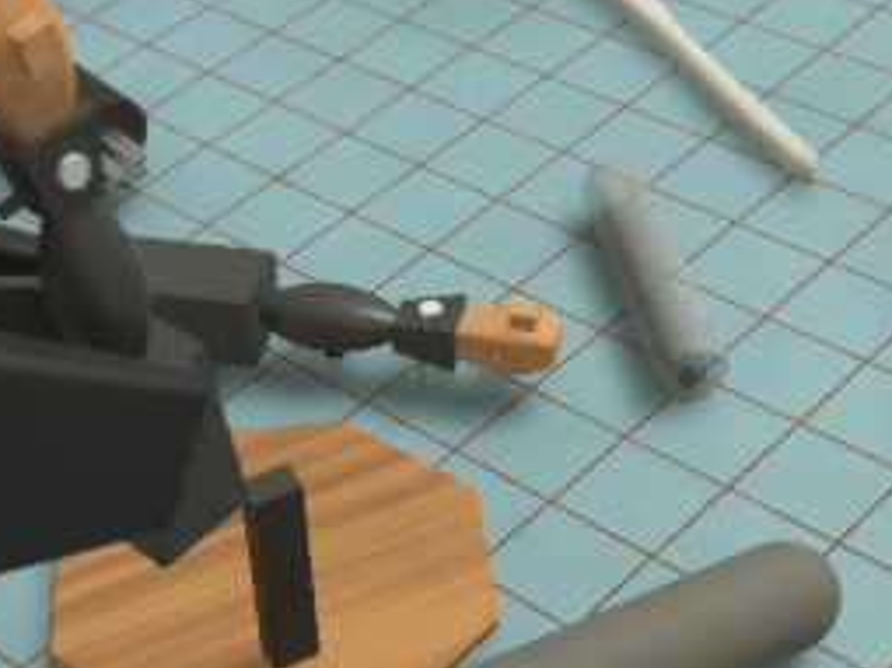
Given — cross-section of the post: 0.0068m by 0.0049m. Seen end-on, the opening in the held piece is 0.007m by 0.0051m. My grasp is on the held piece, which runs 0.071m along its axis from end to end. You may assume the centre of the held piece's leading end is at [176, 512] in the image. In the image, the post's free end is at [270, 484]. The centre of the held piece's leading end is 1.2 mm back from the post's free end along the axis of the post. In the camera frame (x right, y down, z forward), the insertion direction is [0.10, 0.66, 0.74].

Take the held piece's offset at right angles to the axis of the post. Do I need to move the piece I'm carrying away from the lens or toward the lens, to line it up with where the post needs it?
I need to move it away from the lens.
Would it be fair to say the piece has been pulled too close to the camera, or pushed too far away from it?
pulled
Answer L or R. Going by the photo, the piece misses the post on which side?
L
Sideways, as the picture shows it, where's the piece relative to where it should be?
Too far left
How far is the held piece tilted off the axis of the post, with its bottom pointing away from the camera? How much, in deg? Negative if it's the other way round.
1.2
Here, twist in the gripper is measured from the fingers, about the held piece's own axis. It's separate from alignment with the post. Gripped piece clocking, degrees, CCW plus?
+17.6°
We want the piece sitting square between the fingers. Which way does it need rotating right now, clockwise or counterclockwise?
It needs rotating clockwise, by 17.6°.
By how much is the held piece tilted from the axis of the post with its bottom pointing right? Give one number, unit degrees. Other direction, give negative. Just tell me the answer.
7.1
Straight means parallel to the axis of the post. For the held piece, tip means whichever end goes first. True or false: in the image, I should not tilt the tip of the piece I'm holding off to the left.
False
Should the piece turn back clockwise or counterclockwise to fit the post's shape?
clockwise
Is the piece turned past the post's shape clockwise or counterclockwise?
counterclockwise
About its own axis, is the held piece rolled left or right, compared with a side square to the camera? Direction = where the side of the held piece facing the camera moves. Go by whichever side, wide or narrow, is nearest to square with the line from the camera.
Right
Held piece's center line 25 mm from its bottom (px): [121, 357]
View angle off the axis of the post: 47.6 deg
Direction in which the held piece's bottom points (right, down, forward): [0.22, 0.62, 0.75]
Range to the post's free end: 22.5 cm
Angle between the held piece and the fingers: 59.7 deg
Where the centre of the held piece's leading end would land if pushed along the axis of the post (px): [178, 519]
